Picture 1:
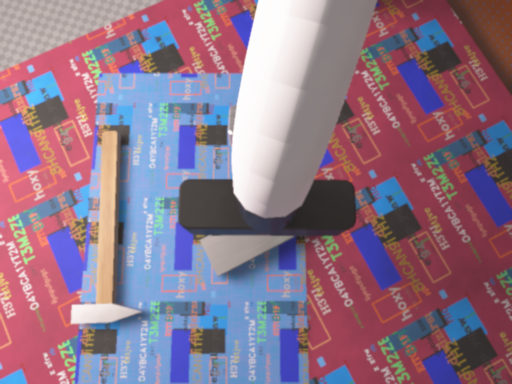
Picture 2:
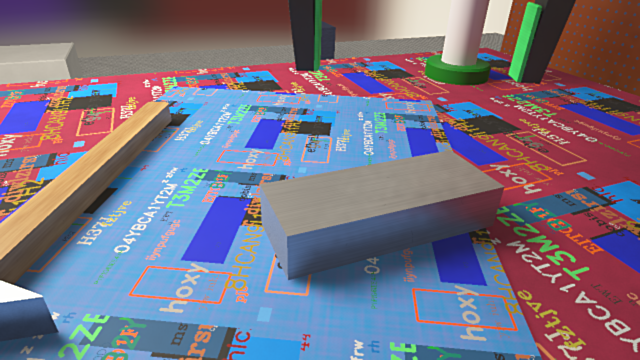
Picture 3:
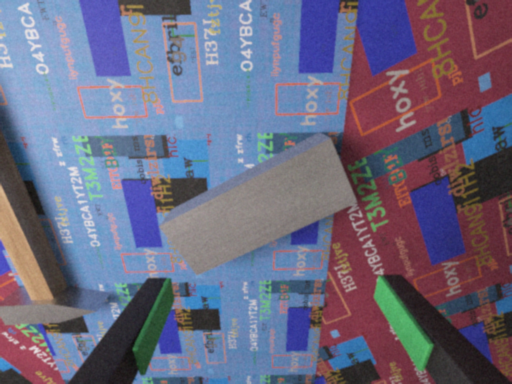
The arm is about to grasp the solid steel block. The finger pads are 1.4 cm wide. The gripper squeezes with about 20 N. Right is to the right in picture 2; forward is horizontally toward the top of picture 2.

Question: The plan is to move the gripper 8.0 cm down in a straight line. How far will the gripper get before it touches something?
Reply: About 7.4 cm
